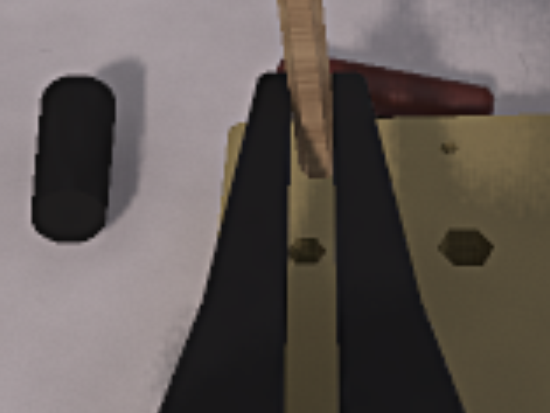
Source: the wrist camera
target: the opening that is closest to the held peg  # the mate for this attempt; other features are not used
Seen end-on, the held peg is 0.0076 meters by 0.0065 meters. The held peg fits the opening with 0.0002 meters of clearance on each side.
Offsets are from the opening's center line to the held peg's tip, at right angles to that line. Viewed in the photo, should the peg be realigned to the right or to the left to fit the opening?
Left
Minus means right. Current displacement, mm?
-3.4 mm
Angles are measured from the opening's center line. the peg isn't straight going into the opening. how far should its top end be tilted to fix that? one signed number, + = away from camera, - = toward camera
-5°
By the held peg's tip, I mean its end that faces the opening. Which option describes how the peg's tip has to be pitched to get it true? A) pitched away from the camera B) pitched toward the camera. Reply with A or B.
A
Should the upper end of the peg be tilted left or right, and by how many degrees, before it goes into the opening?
Right, 3 degrees
